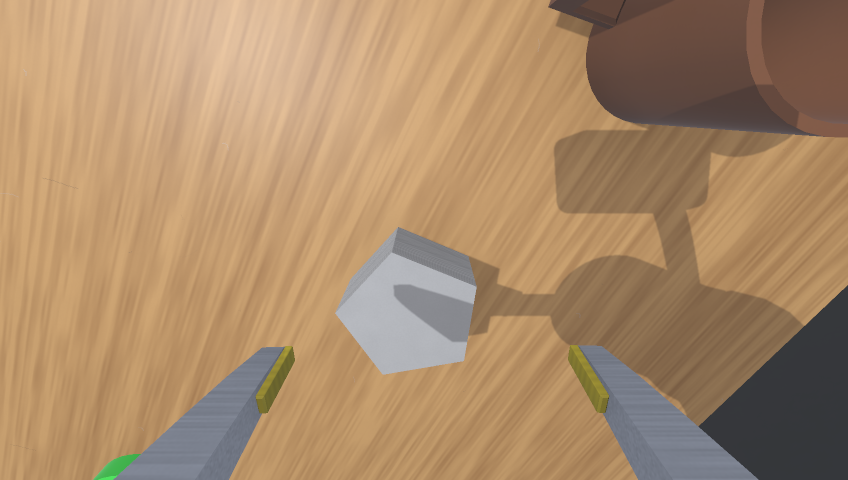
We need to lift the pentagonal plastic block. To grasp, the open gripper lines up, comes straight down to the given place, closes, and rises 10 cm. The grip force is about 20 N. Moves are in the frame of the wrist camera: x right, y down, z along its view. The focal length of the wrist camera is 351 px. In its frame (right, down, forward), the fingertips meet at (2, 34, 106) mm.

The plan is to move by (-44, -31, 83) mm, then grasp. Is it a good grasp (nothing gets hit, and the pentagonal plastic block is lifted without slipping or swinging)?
No

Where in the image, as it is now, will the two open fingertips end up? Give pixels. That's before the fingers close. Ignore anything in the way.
(269, 246) and (422, 244)

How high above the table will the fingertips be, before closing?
17 mm

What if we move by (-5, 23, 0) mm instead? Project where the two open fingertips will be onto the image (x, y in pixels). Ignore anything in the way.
(277, 428) and (550, 428)

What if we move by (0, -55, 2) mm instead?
(297, 172) and (565, 169)

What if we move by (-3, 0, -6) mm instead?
(276, 359) and (567, 358)

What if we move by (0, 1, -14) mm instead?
(274, 373) and (590, 371)

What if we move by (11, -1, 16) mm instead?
(341, 334) and (579, 333)

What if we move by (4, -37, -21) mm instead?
(280, 227) and (623, 224)

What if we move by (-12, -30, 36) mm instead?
(297, 251) and (501, 249)

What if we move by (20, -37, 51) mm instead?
(380, 234) and (565, 232)
